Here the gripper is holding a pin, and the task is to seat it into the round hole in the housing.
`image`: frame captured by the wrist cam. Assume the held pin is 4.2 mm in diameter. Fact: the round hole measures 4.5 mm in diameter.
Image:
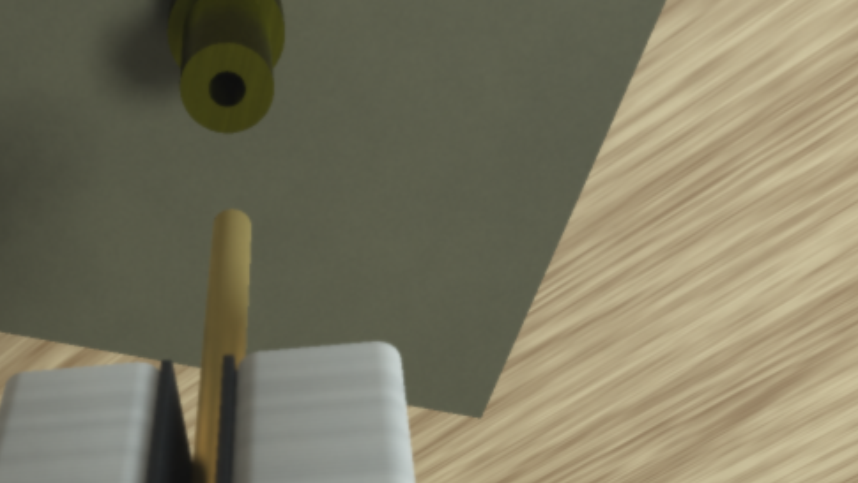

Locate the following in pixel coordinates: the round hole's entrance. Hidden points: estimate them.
(227,89)
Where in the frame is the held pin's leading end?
(232,223)
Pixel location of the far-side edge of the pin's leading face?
(232,235)
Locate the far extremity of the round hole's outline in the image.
(227,106)
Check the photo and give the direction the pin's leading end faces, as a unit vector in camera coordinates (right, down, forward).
[0.00, -0.66, 0.75]
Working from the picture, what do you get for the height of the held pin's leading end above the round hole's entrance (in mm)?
25.2
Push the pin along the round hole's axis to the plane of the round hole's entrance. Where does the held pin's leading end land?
(230,121)
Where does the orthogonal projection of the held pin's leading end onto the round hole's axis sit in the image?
(228,188)
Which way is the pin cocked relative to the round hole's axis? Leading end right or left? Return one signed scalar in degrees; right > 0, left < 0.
2
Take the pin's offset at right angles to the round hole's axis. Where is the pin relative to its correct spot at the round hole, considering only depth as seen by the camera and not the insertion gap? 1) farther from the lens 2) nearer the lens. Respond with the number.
1
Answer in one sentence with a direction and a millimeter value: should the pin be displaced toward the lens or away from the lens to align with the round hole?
It should be displaced 4.1 mm toward the lens.
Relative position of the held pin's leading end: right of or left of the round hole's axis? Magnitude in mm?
0.4 mm right
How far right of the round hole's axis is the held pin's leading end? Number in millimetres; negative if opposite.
0.4
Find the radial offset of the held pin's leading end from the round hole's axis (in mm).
4.2
